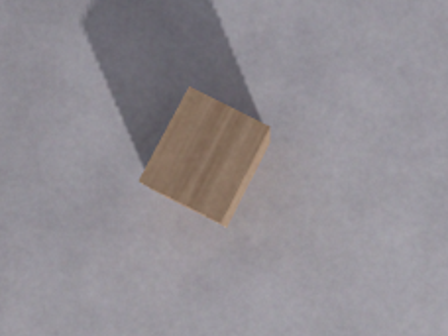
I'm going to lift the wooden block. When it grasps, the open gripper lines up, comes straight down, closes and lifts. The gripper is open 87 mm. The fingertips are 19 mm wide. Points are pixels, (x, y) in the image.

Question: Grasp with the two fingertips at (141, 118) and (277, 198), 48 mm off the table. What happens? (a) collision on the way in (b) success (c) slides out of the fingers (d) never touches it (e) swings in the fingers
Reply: b
